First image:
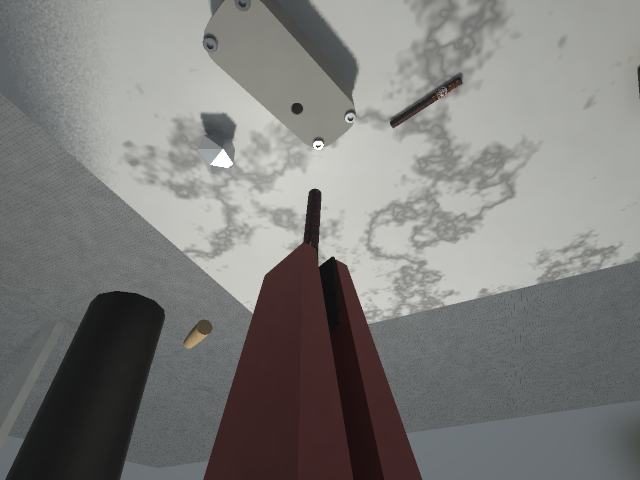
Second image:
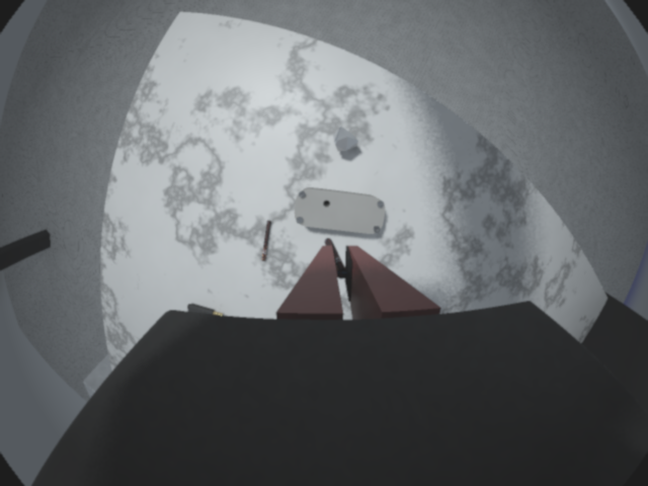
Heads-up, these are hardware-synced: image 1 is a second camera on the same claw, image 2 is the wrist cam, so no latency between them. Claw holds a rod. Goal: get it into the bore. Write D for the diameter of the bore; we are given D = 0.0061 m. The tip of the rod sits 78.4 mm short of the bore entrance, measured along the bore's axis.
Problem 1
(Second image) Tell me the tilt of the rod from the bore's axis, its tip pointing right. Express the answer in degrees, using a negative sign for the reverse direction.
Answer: -7

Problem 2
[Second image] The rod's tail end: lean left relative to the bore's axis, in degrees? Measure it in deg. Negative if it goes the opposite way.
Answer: -7

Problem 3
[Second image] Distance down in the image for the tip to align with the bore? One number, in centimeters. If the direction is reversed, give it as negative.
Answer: -1.15
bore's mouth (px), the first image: [297, 108]
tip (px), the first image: [315, 193]
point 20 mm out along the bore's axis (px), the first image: [296, 128]
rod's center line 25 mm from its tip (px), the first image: [310, 243]
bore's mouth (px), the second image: [326, 203]
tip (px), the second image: [328, 241]
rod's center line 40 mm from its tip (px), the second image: [340, 270]
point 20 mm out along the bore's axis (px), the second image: [327, 207]
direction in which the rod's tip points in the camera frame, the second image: [-0.11, -0.31, 0.94]
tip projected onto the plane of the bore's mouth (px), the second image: [326, 216]
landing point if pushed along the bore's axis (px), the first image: [311, 91]
